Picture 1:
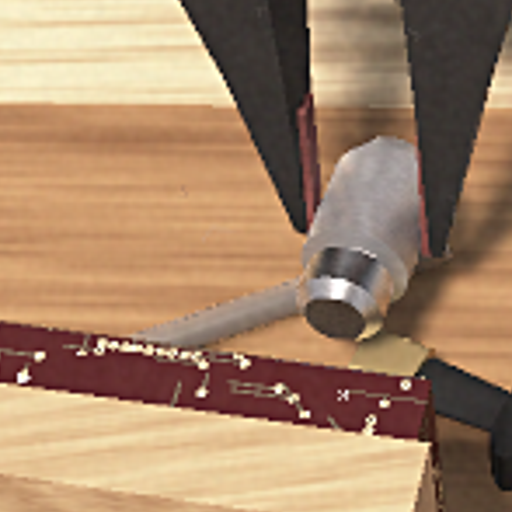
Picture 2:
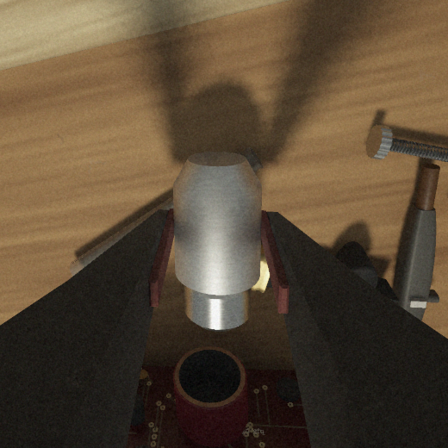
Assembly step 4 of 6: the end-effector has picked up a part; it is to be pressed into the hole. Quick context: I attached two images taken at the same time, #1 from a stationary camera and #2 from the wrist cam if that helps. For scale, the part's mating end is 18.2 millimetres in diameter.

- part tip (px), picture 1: (334, 318)
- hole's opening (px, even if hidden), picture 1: (288, 433)
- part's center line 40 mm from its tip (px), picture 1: (388, 179)
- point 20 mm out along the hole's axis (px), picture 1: (312, 349)
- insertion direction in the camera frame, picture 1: [-0.16, 0.78, -0.61]
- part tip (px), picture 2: (217, 316)
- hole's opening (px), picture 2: (209, 374)
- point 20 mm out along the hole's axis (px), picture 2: (205, 321)
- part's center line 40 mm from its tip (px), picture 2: (216, 178)
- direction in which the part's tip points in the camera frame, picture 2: [0.03, 0.98, 0.21]
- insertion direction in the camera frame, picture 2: [0.09, 0.95, 0.31]
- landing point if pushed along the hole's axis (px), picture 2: (221, 386)
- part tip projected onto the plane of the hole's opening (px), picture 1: (304, 425)

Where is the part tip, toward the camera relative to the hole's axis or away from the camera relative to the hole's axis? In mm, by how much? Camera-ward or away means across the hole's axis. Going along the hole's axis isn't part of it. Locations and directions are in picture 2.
toward, 4.0 mm

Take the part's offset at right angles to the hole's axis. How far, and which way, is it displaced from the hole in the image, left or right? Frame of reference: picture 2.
3.4 mm right

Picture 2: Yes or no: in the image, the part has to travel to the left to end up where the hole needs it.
Yes

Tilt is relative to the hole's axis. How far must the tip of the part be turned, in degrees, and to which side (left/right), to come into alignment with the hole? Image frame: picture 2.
3 degrees, right

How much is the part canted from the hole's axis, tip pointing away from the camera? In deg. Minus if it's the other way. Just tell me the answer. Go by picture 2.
-6
